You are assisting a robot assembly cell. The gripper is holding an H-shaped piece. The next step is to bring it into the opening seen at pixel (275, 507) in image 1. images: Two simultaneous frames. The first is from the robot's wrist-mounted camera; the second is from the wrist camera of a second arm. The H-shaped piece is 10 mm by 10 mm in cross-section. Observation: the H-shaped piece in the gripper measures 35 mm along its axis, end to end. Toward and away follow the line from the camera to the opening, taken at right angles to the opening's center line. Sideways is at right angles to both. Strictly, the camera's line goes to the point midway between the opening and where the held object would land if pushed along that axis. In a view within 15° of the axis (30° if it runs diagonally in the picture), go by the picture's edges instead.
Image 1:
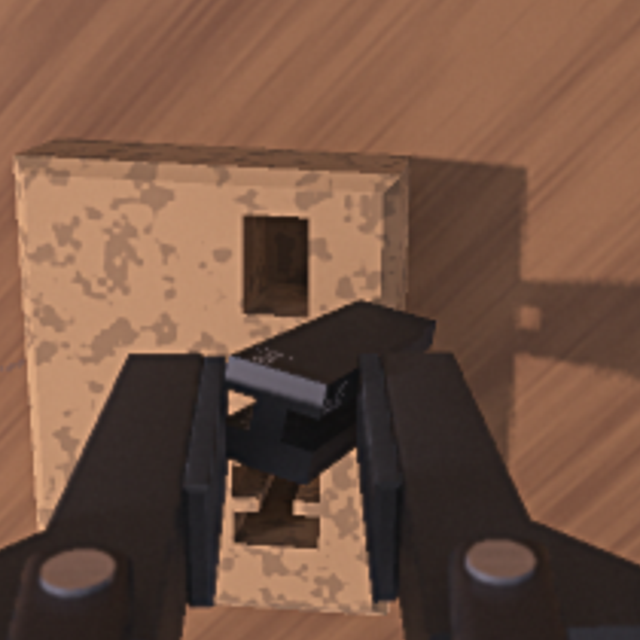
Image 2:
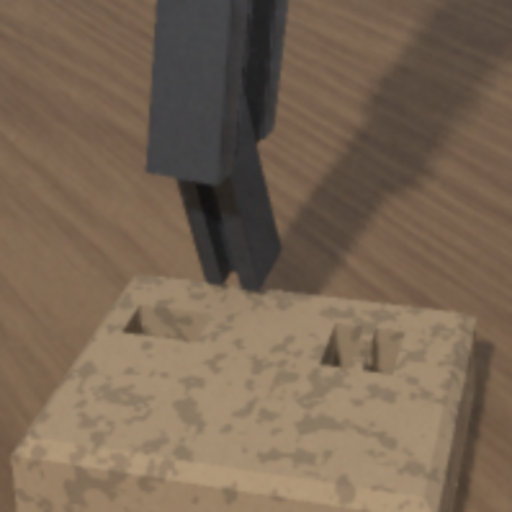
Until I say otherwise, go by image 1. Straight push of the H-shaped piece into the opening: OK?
No. Tilt the H-shaped piece's rear end 15 deg to the right, pivoting on its tip. Roll it 9 deg anticlockwise, as seen from its rear end. Move the H-shaped piece 6.3 mm to the left and 26.7 mm further from the camera. Then push it straight in.
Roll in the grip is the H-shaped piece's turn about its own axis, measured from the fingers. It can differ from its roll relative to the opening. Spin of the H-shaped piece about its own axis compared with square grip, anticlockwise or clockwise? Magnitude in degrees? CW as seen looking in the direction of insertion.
Clockwise, 12 deg
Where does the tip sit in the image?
(389, 349)
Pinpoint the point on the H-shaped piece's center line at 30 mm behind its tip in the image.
(289, 407)
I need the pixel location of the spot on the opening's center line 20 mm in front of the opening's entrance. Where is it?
(243, 583)
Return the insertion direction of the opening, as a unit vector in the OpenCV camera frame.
[0.06, -0.30, 0.95]
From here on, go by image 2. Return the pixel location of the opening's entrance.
(363, 348)
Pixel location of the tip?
(244, 266)
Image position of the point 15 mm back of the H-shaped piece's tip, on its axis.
(226, 198)
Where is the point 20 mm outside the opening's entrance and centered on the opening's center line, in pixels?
(363, 233)
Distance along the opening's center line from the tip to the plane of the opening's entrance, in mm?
2.9 mm
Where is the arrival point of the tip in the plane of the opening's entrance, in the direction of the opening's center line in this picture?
(244, 281)
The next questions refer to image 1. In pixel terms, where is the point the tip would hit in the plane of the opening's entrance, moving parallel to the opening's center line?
(391, 342)
